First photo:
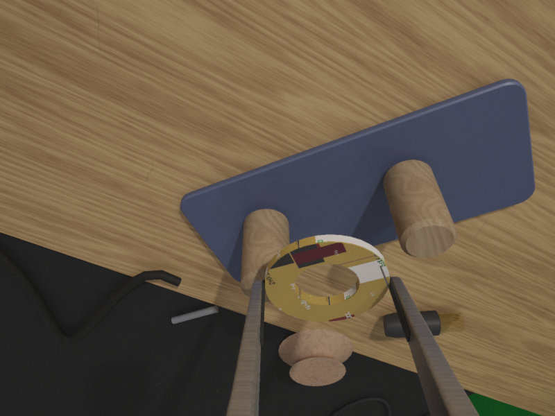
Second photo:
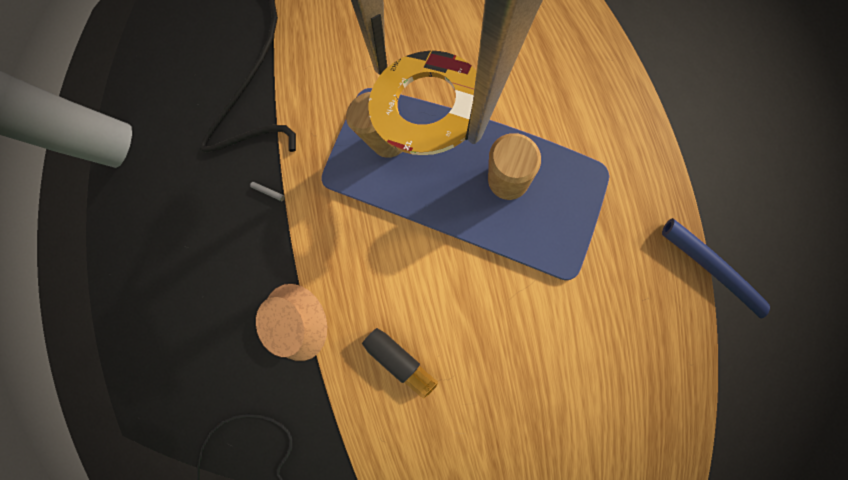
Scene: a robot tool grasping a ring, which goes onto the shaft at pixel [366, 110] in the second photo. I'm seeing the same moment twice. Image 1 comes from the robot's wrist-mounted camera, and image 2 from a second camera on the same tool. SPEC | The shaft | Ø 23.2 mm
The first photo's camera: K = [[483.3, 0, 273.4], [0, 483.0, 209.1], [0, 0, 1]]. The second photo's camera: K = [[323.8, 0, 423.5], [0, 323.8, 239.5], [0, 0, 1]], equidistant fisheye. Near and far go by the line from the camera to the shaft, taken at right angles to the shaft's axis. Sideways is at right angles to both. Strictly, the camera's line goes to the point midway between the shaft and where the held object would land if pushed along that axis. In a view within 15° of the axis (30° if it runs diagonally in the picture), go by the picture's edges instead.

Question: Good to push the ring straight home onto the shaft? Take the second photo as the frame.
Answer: Not yet. Shift the ring 25.6 mm left and 18.4 mm to the far side. Then slide it straight on.
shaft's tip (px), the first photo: (266, 289)
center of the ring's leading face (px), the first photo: (326, 277)
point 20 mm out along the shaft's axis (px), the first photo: (266, 326)
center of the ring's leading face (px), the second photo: (426, 101)
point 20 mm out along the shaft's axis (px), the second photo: (350, 91)
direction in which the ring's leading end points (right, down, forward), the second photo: [0.19, 0.07, 0.98]
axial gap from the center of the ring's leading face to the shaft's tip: 9.7 mm
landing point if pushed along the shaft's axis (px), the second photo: (430, 111)
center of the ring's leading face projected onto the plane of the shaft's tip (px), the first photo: (324, 259)
